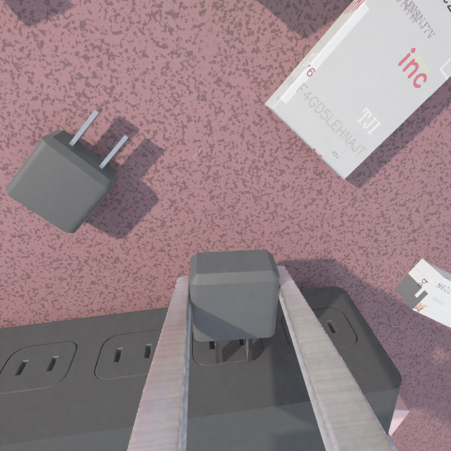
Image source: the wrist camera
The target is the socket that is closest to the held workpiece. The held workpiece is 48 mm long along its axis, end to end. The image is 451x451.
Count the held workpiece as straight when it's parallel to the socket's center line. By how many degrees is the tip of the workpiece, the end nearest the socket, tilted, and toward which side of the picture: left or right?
4° to the left
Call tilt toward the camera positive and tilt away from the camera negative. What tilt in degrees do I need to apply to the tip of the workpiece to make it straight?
+2°
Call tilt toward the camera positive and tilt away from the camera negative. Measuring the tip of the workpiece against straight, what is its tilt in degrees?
-2°
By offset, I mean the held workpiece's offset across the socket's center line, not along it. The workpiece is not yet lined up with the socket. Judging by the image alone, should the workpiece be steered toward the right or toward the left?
Toward the left
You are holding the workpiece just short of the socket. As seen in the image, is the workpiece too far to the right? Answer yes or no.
Yes
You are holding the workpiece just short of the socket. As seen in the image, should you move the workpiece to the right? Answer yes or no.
No
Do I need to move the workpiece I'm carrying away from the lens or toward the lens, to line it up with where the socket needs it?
I need to move it away from the lens.
